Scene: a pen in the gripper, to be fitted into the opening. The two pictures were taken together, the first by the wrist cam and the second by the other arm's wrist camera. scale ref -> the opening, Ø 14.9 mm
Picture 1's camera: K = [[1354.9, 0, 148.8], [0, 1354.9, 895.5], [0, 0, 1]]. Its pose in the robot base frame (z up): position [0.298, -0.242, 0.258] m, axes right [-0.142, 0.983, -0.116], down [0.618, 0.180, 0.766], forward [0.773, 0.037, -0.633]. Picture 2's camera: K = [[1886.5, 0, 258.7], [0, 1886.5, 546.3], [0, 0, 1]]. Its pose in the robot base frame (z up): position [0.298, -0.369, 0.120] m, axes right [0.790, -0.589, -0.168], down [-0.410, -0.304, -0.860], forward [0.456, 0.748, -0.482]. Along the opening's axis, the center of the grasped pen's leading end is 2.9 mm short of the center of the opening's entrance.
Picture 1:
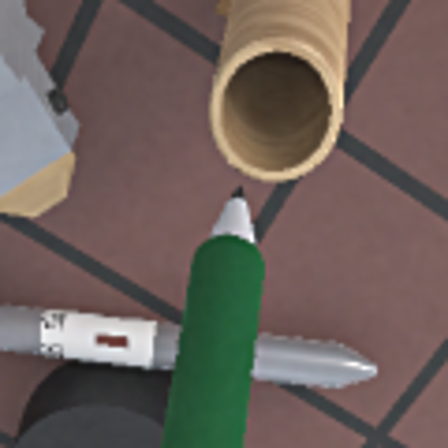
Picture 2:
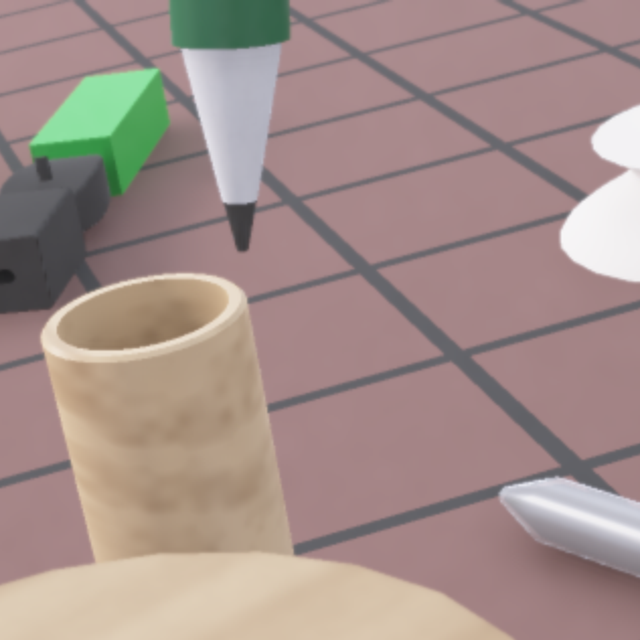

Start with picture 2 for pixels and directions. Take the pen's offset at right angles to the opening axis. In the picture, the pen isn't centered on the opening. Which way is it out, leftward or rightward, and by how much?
Rightward, 9.4 mm
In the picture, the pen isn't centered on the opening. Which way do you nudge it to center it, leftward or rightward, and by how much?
Leftward, 9.4 mm
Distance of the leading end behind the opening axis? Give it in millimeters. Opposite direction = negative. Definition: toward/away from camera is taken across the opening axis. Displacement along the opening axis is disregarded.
2.3
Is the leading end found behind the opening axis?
Yes
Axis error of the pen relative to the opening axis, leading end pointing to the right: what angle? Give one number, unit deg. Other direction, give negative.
-7.4
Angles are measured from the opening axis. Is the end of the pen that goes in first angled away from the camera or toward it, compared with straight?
toward
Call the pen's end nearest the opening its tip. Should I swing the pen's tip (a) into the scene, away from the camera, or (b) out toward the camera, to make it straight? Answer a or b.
a
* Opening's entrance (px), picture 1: [275, 113]
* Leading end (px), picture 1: [239, 189]
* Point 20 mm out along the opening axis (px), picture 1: [266, 177]
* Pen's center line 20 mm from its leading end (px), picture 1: [226, 280]
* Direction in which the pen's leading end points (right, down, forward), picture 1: [0.12, -0.86, 0.50]
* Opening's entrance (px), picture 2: [142, 313]
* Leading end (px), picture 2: [242, 250]
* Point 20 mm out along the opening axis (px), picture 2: [93, 82]
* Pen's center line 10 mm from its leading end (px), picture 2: [236, 132]
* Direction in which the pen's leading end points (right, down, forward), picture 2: [0.05, 0.92, 0.39]
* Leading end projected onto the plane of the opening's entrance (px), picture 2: [248, 282]
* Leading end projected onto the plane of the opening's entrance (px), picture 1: [241, 180]
